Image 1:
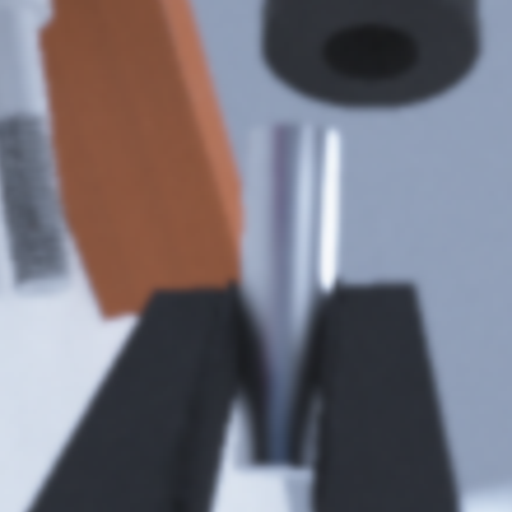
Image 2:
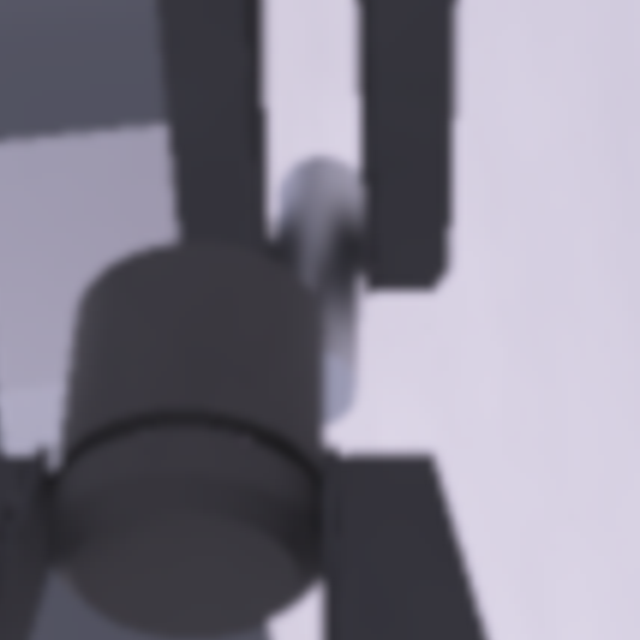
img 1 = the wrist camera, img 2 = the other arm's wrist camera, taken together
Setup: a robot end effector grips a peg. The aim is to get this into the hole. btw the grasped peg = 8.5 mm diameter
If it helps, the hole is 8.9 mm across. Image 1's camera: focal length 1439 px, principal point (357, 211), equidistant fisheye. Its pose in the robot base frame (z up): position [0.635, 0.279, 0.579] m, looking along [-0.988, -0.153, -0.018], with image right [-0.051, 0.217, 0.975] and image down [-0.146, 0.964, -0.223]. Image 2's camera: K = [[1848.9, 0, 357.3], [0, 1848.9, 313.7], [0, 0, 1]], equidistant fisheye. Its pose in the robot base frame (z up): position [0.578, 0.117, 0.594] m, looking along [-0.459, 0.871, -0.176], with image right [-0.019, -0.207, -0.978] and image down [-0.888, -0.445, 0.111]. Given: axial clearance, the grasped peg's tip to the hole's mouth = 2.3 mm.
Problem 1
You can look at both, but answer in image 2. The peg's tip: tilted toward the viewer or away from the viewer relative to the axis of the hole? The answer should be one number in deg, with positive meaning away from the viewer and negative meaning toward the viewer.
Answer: -13
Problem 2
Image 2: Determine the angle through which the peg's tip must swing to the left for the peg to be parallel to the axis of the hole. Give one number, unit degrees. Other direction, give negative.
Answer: -3
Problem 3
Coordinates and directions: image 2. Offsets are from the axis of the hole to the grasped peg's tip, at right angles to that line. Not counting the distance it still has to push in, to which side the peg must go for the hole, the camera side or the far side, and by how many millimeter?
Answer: To the camera side, 9.8 mm.
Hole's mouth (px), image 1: (370, 53)
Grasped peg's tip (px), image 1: (292, 137)
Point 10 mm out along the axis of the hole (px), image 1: (370, 148)
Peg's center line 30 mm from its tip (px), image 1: (280, 452)
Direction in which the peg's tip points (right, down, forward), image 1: [0.03, -0.96, 0.27]
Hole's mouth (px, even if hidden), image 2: (200, 326)
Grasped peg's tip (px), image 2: (306, 389)
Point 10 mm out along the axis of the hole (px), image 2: (206, 237)
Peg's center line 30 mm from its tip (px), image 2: (322, 203)
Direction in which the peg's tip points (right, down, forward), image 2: [-0.03, 0.57, -0.82]
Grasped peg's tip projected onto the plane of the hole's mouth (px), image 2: (306, 410)
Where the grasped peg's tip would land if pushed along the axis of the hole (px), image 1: (293, 117)
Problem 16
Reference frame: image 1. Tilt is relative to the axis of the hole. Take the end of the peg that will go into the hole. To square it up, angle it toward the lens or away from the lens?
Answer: Away from the lens
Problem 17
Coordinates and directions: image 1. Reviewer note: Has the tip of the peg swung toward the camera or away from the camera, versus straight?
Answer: The tip has swung 13° toward the camera.
